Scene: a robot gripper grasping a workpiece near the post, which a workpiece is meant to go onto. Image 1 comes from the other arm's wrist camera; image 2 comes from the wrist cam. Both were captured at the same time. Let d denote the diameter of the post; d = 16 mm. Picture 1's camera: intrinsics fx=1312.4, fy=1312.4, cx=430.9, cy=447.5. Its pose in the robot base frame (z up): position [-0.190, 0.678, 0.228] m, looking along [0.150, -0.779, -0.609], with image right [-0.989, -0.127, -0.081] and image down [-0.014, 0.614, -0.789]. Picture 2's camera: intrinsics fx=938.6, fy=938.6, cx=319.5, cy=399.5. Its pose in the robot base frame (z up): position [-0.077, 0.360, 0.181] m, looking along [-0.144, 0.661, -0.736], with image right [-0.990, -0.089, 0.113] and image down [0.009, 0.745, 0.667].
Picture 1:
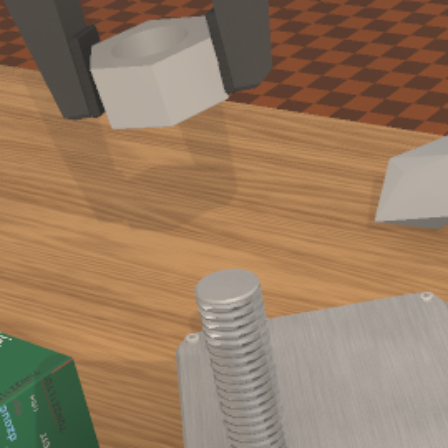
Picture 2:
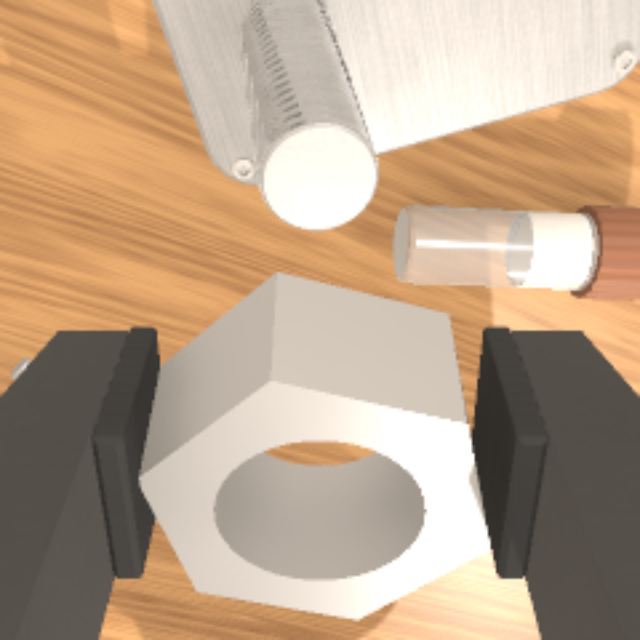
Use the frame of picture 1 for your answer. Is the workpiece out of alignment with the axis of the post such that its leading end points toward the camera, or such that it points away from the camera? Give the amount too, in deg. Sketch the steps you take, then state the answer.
Leading end at [169, 102]
10 mm back along its center line: [155, 58]
If it were straight, that would be at [160, 57]
The difference has a component of 0.5 px away from the camera
At about 1.66 px/mm, that's 0.5 / 1.66 = 0.3 mm
Its back end leans asin(0.3 / 10) = 2° that way, so its leading end points toward the camera
So: toward, 2°
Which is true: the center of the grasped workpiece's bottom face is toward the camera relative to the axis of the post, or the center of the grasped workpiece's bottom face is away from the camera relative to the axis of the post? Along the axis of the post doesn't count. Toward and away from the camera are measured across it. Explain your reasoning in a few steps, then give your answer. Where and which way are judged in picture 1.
Picture 1: leading end at [169, 102], post at [226, 284]
Picture 2: leading end at [319, 401], post at [319, 180]
Let g be the gap along the axis, d the offset away from picture 1's camera, and s the offset to the right in picture 1
s ≈ -4.2 mm
In picture 1 it looks 40.8 mm out along the axis: 0.87 g + 0.49 d = 40.8
In picture 2 it looks 19.0 mm out along the axis: 0.5 g - 0.87 d - 0.06 s = 19.0
Solving: g = 44.6 mm, d = 4.1 mm
So: away
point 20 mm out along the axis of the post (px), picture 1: [211, 208]
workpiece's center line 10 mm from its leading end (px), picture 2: [319, 482]
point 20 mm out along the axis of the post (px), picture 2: [340, 268]
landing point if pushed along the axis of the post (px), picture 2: [280, 164]
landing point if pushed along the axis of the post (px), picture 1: [207, 279]
